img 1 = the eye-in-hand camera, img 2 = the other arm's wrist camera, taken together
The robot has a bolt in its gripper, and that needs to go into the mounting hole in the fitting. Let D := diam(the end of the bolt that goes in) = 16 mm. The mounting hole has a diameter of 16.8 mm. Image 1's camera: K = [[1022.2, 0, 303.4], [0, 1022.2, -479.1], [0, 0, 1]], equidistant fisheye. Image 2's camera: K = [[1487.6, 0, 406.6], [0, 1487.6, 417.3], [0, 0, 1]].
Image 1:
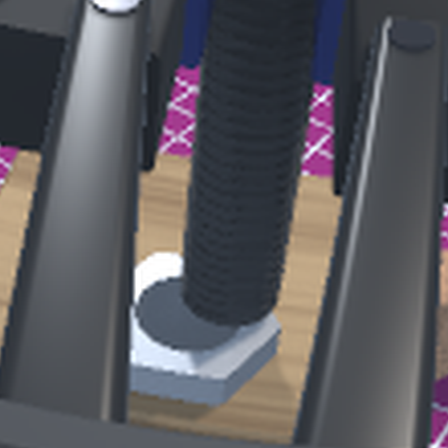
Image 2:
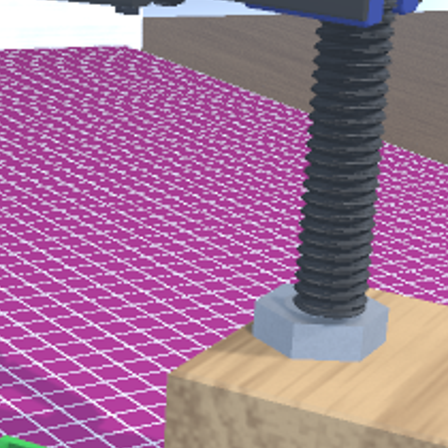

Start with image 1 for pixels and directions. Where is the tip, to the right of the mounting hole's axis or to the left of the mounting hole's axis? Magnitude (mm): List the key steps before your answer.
Tip at (229, 293), mounting hole at (188, 312)
Gap along the axis ≈ 2.1 mm
Pushed straight in, it lands at (228, 301)
Its miss has a component of 38.3 px to the right
Scale that way ≈ 6.39 px/mm
Offset = 38.3 / 6.39 = 6.0 mm
=> Right, 6.0 mm
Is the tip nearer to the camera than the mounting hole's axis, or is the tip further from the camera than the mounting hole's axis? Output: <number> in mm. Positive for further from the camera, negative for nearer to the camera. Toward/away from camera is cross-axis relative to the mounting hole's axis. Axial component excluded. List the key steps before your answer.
Image 1: tip at (229, 293), mounting hole at (188, 312)
Image 2: tip at (329, 306), mounting hole at (322, 304)
Let g be the gap along the axis, d the offset away from image 1's camera, and s the offset to the right in image 1
s ≈ 6.0 mm
In image 1 it looks 4.0 mm out along the axis: 0.62 g + 0.78 d - 0.02 s = 4.0
In image 2 it looks -0.3 mm out along the axis: 0.94 g - 0.11 d - 0.31 s = -0.3
Solving: g = 2.1 mm, d = 3.6 mm
=> 3.6
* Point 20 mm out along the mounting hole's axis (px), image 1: (196, 234)
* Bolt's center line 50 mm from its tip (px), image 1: (259, 62)
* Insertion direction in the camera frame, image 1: [-0.12, 0.99, 0.12]
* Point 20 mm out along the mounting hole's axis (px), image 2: (330, 214)
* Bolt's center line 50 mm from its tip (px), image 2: (351, 68)
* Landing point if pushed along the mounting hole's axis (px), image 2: (328, 315)
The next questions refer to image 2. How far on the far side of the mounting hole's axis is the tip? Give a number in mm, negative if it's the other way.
-6.8
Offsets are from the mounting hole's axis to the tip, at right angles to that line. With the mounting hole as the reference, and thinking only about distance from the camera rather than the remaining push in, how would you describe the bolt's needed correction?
Further from the camera
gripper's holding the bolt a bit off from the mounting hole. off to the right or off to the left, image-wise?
to the right
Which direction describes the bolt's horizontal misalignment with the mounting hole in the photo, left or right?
Right
